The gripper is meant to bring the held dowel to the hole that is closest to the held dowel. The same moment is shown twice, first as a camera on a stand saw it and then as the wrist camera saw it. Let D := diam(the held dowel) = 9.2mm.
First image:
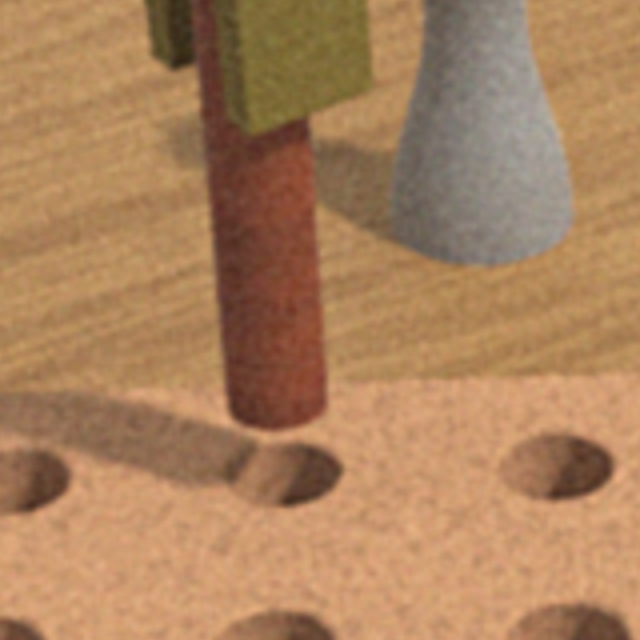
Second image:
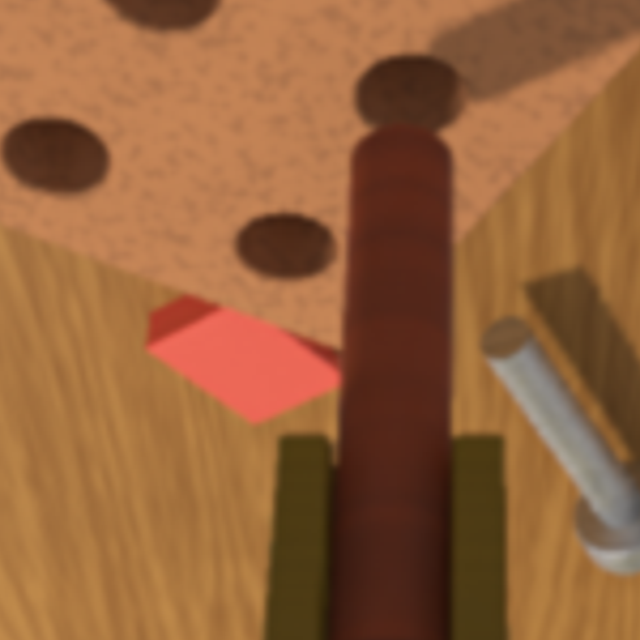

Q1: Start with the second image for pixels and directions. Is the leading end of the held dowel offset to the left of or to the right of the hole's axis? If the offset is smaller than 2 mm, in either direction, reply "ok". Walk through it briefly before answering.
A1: Leading end at (402, 161), hole at (411, 98)
Gap along the axis ≈ 8.2 mm
Pushed straight in, it lands at (404, 95)
Its miss has a component of 7.7 px left
Scale that way ≈ 11.0 px/mm
Offset = 7.7 / 11.0 = 0.7 mm
Final answer: ok
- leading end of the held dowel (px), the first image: (277, 401)
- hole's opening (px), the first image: (282, 471)
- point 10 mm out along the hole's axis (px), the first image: (275, 380)
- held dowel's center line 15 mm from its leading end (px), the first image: (266, 259)
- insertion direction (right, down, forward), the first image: [0.07, 0.86, 0.51]
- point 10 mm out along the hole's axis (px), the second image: (409, 179)
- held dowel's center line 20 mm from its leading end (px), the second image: (397, 340)
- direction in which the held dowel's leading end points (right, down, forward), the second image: [0.00, -0.82, 0.58]
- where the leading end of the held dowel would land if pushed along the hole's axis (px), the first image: (283, 476)
